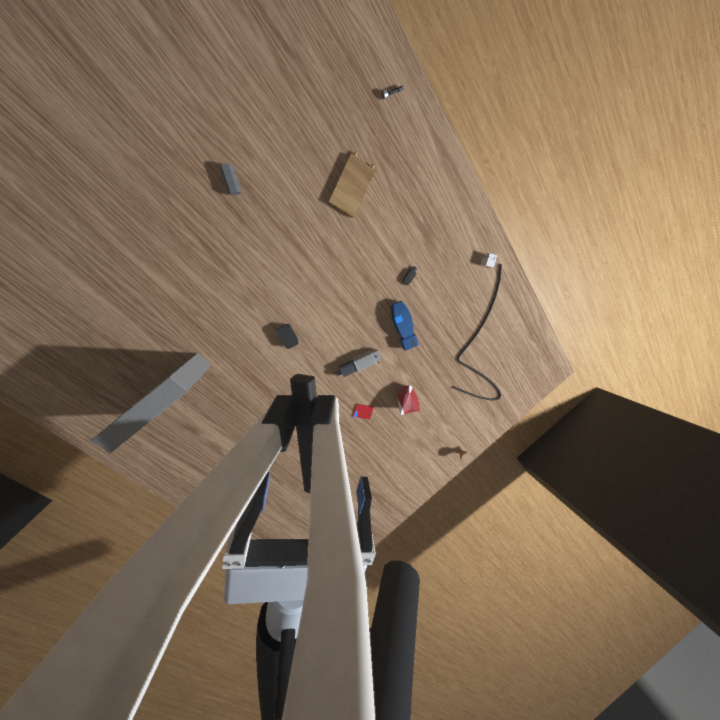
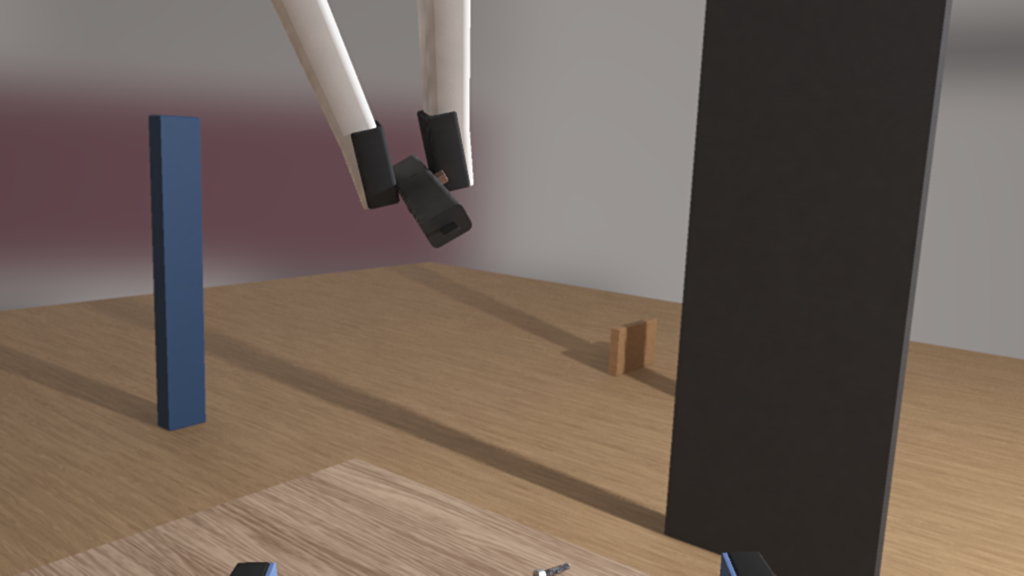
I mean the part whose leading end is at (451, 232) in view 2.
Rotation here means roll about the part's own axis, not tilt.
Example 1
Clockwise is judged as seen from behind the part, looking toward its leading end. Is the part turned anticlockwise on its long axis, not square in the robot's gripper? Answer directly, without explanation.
no
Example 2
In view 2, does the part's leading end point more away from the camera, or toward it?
toward
